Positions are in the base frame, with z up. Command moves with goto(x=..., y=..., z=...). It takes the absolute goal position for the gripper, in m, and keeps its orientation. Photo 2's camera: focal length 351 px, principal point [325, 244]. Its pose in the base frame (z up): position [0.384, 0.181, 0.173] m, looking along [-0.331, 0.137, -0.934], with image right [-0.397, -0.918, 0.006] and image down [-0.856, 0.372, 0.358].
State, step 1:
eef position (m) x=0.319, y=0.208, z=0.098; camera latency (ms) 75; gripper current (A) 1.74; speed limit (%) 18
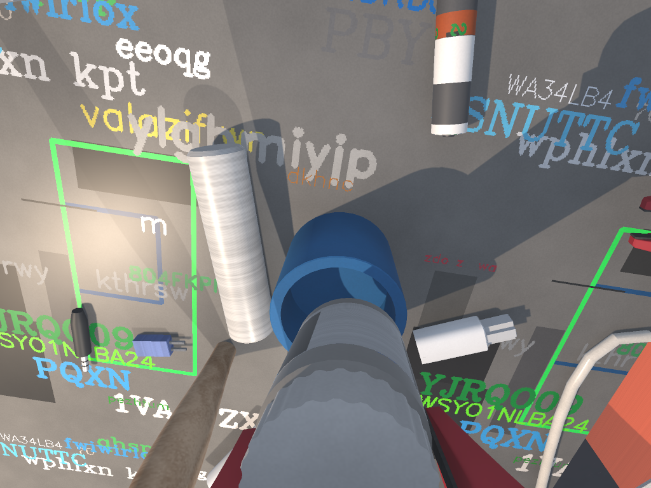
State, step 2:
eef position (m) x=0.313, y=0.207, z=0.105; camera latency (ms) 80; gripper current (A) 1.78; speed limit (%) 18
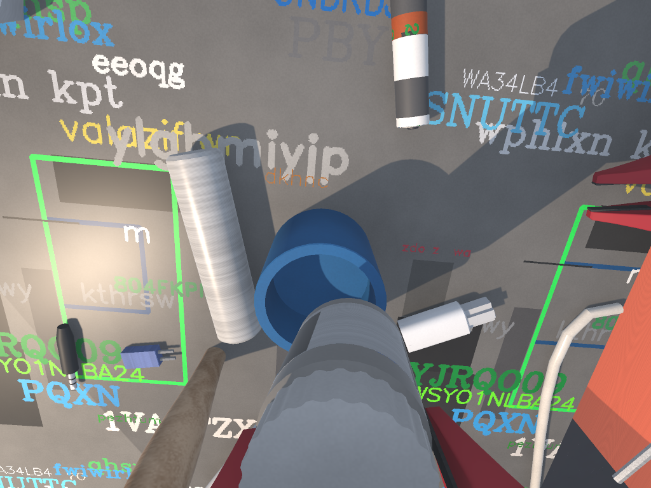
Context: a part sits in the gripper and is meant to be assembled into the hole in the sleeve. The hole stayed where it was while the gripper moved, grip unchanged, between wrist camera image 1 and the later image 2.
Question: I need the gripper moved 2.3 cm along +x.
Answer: goto(x=0.336, y=0.207, z=0.105)
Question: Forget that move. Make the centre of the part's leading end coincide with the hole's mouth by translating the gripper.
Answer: goto(x=0.327, y=0.213, z=0.092)
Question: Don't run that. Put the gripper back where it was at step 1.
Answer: goto(x=0.319, y=0.208, z=0.098)
